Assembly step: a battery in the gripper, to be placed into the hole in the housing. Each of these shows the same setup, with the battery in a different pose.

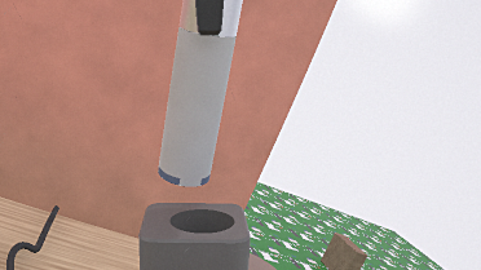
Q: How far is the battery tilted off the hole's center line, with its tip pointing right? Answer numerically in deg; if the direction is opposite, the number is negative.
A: -9

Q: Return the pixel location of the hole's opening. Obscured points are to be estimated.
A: (202, 220)

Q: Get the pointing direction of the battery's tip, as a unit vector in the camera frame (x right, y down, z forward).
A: [-0.15, 0.88, 0.45]

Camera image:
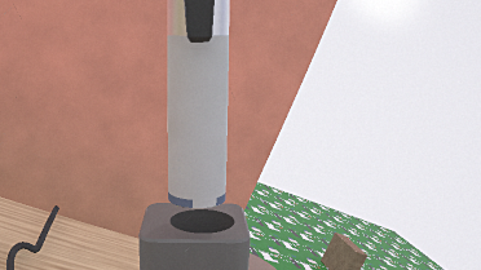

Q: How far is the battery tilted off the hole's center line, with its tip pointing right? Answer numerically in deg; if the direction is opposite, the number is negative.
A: 0

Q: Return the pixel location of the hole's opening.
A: (202, 220)

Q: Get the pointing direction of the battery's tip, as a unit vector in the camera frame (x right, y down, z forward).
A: [0.00, 0.95, 0.30]

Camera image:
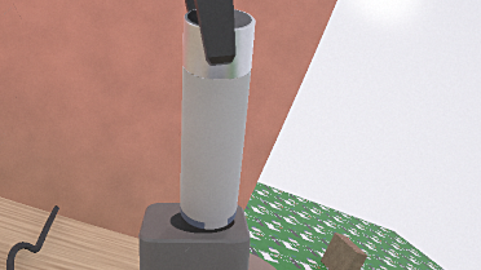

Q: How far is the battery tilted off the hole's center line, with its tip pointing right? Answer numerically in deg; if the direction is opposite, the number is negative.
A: -2

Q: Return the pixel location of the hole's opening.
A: (202, 220)

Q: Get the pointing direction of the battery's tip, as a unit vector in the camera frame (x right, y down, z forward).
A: [-0.02, 0.79, 0.61]

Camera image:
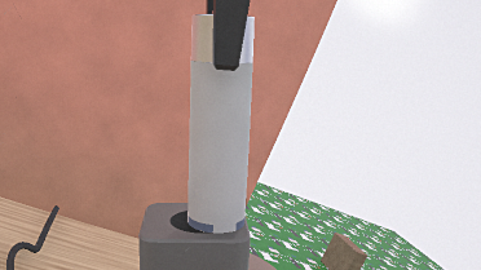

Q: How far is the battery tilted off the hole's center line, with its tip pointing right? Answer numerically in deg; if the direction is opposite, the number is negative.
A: -1

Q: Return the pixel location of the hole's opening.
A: (202, 220)

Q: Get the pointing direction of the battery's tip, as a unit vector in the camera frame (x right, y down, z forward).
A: [-0.02, 0.95, 0.31]

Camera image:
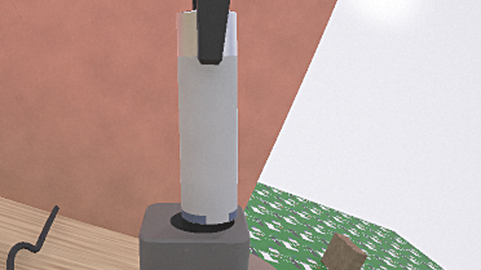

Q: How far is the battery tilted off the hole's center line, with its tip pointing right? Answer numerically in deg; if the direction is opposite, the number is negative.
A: 2

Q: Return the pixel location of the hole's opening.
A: (202, 220)

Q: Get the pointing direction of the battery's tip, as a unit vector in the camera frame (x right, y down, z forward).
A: [0.02, 0.96, 0.27]

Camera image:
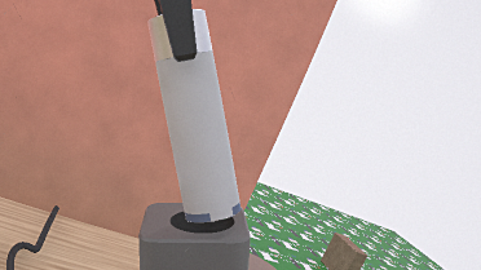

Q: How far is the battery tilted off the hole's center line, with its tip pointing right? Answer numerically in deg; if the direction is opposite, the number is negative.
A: 11

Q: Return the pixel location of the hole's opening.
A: (202, 220)

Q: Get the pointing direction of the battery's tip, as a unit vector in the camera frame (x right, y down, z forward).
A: [0.19, 0.97, 0.18]

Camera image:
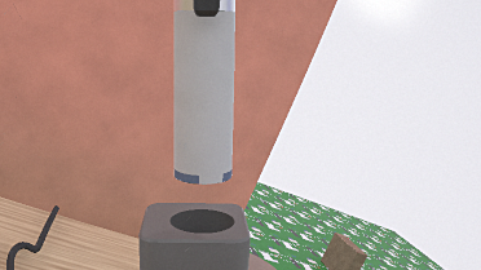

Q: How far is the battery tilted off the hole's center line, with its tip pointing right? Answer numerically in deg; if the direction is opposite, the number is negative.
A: 0

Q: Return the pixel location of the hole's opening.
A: (202, 220)

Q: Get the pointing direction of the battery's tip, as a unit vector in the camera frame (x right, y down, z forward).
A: [0.00, 0.95, 0.30]

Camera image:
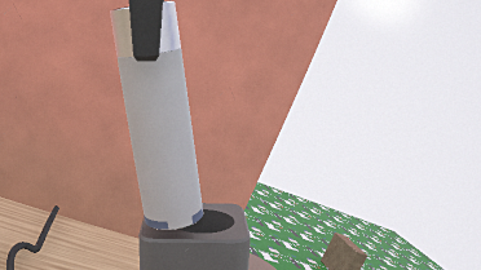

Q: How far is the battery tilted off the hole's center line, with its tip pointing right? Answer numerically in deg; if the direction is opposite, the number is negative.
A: 8

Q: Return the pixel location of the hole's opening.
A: (202, 220)

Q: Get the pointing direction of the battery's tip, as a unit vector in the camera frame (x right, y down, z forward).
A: [0.13, 0.93, 0.34]
